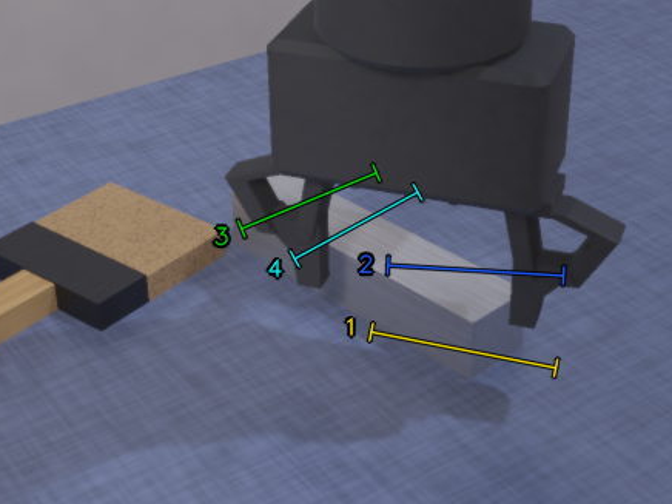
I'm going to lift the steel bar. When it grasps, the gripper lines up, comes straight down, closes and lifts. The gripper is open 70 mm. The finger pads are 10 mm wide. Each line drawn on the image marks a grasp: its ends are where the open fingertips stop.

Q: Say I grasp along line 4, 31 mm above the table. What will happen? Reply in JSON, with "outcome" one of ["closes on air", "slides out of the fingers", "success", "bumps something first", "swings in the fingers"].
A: {"outcome": "closes on air"}
